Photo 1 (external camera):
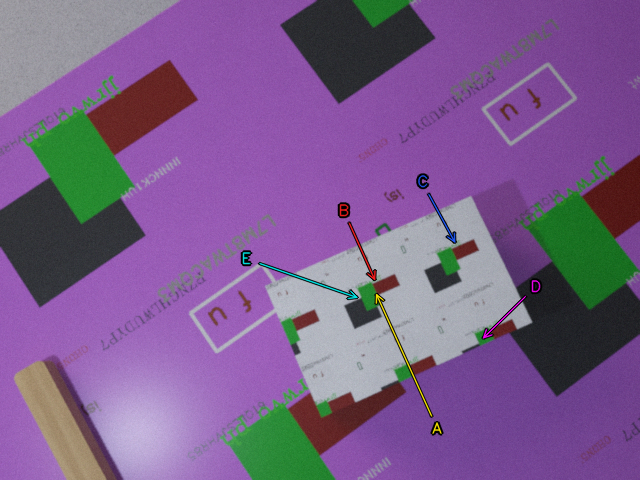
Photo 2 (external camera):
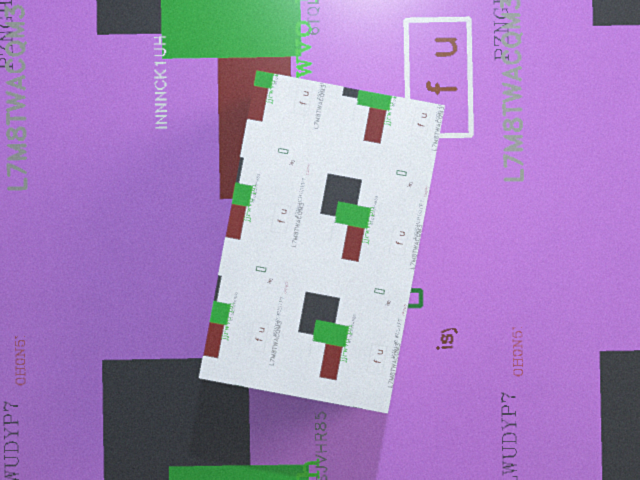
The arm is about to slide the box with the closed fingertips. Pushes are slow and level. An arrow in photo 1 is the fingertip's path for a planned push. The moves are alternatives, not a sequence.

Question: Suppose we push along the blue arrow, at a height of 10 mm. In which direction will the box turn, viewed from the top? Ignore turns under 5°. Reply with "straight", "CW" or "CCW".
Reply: CW

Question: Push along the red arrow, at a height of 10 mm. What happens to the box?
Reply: It slides along with almost no turn.
